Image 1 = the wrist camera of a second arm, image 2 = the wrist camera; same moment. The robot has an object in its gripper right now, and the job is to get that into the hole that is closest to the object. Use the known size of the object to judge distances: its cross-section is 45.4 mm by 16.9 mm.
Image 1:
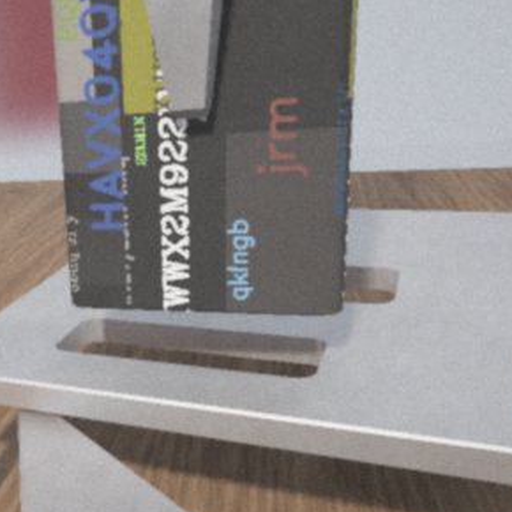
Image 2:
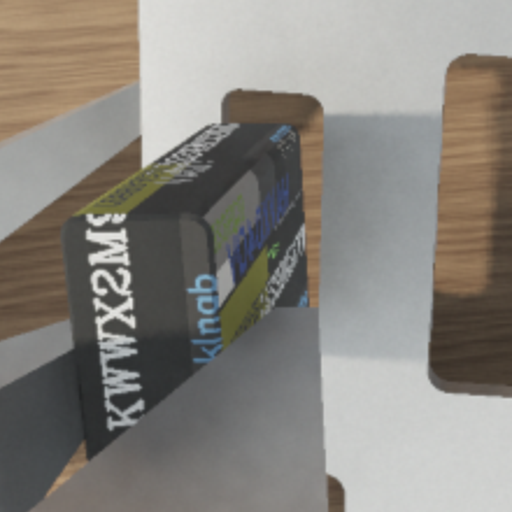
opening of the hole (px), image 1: (186, 344)
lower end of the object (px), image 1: (204, 299)
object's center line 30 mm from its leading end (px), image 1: (202, 124)
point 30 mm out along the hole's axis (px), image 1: (185, 181)
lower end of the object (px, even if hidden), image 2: (258, 250)
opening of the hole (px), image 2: (271, 217)
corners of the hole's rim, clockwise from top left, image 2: (221, 87), (324, 95), (318, 339), (221, 332)
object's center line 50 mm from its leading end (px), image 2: (178, 365)
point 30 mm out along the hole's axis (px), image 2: (225, 272)
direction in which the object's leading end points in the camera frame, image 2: [-0.04, -0.25, 0.97]
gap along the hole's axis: 9.2 mm
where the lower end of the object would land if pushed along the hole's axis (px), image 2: (270, 235)
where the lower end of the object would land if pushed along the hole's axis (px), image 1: (204, 346)

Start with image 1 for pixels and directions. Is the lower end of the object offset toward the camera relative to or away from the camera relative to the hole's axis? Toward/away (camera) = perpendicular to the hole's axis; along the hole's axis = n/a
toward

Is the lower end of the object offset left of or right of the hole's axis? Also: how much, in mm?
right, 3.2 mm

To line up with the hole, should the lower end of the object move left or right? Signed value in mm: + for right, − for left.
-3.2

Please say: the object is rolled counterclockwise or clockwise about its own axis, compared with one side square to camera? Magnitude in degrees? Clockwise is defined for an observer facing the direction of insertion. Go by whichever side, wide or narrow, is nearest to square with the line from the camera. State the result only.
clockwise, 10°

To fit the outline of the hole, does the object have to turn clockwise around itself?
yes

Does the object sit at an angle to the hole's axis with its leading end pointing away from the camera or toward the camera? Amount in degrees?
toward, 3°

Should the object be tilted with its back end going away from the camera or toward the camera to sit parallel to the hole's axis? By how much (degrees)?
toward, 3°

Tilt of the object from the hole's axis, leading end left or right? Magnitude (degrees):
right, 1°

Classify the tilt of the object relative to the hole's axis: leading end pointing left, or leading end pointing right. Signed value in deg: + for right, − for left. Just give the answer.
1
